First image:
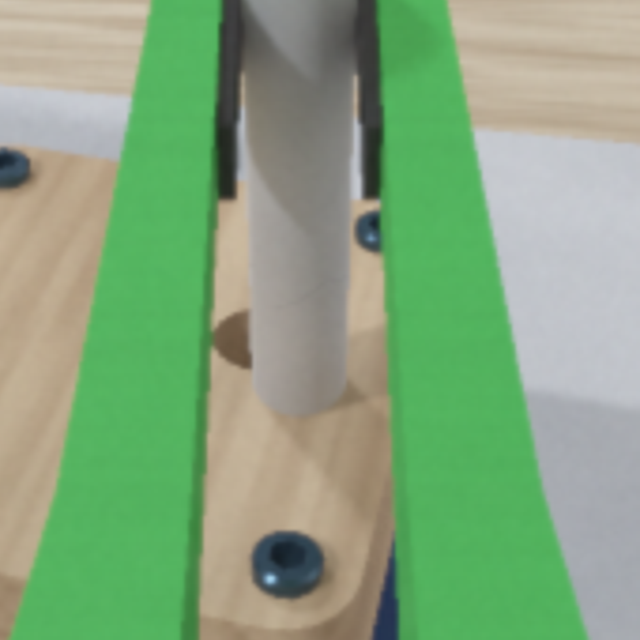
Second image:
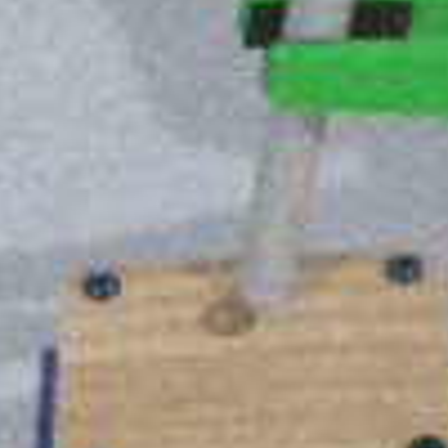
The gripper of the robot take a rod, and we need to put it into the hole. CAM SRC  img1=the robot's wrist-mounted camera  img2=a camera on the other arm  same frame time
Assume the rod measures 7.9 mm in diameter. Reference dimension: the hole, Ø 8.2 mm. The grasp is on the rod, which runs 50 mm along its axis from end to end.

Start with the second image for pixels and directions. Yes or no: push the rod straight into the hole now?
No. Tilt the rod's upper end 12° left, pivoting on its tip. Move the rod 5 mm left and 4 mm toward the camera. Then guide it straight in.
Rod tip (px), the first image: [299, 376]
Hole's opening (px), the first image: [259, 339]
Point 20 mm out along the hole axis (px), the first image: [267, 146]
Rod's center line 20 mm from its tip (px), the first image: [299, 213]
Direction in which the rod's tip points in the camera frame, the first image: [0.00, 0.77, 0.64]
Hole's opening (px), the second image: [227, 318]
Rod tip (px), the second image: [262, 290]
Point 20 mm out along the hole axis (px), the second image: [218, 199]
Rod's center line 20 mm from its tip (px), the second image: [286, 172]
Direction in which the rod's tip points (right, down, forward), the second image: [-0.16, 0.81, 0.57]
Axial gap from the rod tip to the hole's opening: 1 mm
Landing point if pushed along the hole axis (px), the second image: [262, 295]
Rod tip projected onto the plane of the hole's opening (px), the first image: [298, 385]
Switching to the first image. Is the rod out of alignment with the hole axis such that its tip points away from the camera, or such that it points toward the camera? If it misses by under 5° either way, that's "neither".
Away
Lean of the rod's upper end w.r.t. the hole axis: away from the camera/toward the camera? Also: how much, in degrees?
Toward, 12°
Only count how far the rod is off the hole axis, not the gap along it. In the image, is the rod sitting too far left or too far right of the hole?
Right
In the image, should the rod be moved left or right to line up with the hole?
Left
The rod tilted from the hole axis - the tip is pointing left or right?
Right
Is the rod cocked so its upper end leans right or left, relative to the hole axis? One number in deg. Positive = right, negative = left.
-2
